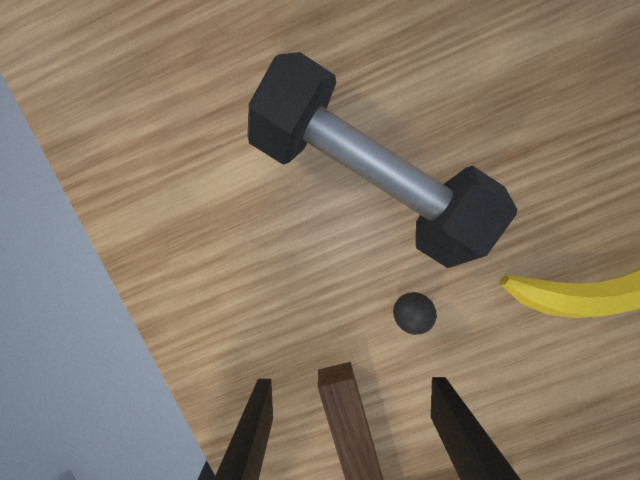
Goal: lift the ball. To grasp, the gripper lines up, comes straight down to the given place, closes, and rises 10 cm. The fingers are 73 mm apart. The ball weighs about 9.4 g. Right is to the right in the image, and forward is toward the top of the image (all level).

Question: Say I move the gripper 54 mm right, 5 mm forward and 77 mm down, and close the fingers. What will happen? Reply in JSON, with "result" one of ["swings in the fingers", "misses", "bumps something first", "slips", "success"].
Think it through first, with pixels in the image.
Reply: Open fingertips: (366, 321) and (469, 319)
Their height above the table: 27 mm
Way in: clear.
The fingers overlap it by 5 mm from their tips.
They meet a corner or a slope.
That's too steep for friction to hold.
Answer: {"result": "slips"}
